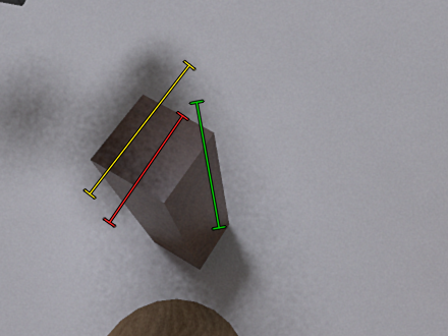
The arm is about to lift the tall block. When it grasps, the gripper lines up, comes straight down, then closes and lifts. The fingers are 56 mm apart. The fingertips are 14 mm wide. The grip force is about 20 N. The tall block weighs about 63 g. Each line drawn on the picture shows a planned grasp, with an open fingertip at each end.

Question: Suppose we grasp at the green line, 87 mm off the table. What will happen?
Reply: It slips out as the fingers close.
